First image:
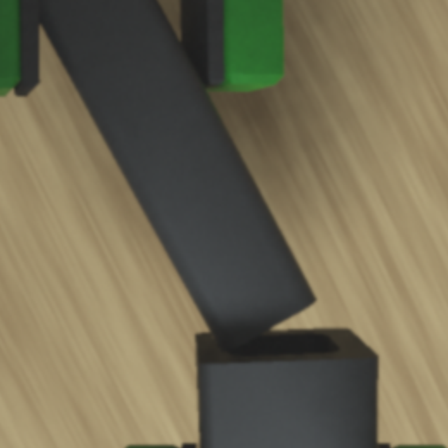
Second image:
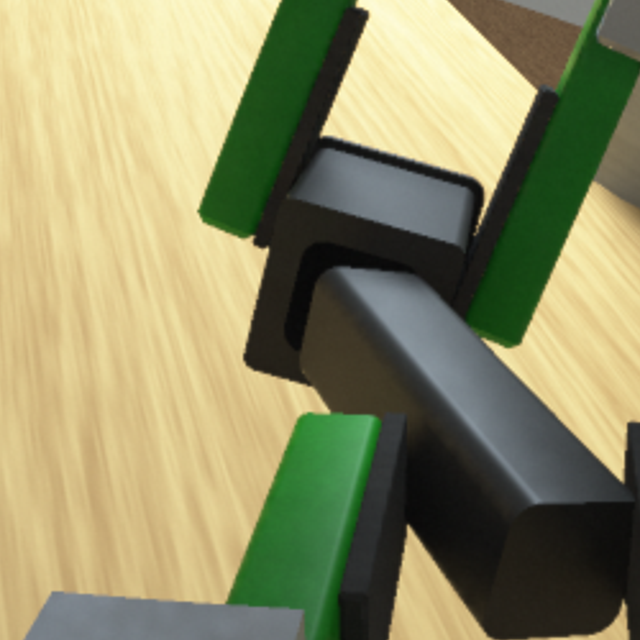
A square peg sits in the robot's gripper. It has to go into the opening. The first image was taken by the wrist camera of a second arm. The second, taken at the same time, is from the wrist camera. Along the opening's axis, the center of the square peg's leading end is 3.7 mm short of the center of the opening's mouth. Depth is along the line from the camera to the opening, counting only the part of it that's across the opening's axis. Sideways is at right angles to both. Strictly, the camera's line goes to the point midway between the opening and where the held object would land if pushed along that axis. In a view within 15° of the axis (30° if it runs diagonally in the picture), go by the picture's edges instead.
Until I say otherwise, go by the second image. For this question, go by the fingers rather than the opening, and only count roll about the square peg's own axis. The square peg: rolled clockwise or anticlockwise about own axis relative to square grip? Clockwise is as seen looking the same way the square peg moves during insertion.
Clockwise
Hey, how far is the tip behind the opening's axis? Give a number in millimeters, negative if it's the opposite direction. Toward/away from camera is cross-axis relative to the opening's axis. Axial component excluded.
0.2
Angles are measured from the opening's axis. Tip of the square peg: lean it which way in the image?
Right
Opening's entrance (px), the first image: [280, 344]
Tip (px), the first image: [264, 318]
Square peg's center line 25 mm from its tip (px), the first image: [181, 166]
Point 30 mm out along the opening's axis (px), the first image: [277, 136]
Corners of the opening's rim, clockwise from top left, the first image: [223, 336], [325, 332], [343, 352], [229, 356]
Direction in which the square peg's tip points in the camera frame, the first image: [0.46, 0.84, 0.29]
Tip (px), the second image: [363, 326]
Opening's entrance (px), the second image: [351, 308]
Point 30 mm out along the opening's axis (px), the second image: [315, 400]
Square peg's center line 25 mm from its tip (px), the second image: [438, 417]
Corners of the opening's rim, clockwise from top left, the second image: [306, 235], [425, 269], [394, 379], [278, 346]
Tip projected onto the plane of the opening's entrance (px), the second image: [366, 316]
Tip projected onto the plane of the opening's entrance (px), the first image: [264, 344]
